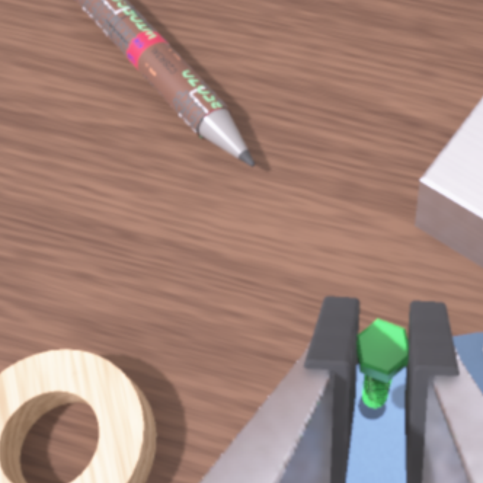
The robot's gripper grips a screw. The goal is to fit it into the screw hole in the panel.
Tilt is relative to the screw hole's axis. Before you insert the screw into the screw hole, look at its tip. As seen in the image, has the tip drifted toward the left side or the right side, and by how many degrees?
The left side, 2 degrees
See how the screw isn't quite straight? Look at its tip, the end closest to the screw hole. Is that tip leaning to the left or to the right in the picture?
Left
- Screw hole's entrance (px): [372, 405]
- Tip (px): [375, 395]
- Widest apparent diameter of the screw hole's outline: 29 px
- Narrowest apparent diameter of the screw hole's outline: 28 px
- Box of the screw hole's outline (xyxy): [358, 391, 386, 419]
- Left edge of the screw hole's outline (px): [358, 405]
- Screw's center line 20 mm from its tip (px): [378, 372]
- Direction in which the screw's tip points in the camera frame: [-0.05, 0.45, 0.89]
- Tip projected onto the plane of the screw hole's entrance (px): [375, 405]
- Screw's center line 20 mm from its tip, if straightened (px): [375, 372]
